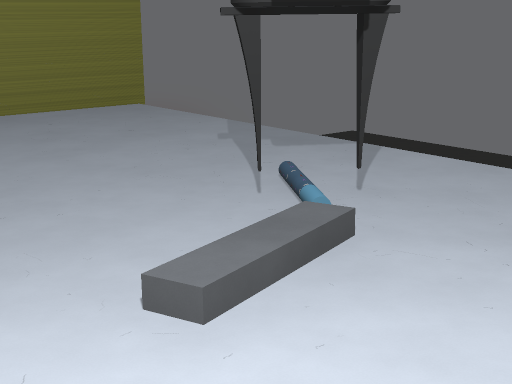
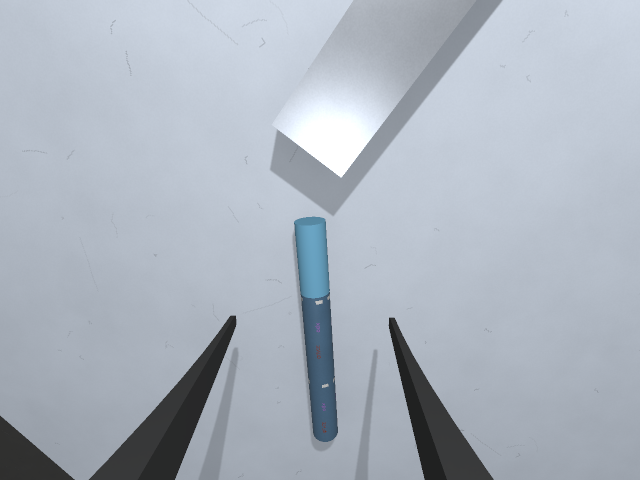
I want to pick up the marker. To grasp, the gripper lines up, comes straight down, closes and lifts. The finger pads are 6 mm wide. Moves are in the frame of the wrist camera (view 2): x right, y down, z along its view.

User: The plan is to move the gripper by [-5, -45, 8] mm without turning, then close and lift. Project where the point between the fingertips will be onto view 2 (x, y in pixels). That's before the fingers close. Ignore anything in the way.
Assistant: [303, 232]

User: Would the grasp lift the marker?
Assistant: Yes.
